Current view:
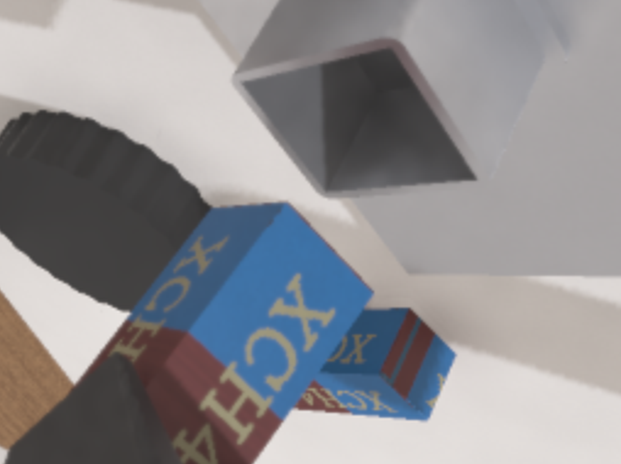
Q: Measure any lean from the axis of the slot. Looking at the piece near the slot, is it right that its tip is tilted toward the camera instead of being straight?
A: Yes
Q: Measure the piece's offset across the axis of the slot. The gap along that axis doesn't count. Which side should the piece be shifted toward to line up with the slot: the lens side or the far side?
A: the lens side
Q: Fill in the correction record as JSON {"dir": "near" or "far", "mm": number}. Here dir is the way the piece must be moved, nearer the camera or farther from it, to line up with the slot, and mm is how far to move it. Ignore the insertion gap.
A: {"dir": "near", "mm": 13.8}
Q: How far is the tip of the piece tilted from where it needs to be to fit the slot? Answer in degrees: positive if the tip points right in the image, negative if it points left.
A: +7.8°
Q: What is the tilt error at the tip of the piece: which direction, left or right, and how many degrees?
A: Right, 7.8°
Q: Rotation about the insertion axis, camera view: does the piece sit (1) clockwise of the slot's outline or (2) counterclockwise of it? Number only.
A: 2
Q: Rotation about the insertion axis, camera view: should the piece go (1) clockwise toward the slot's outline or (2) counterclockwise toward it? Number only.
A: 1
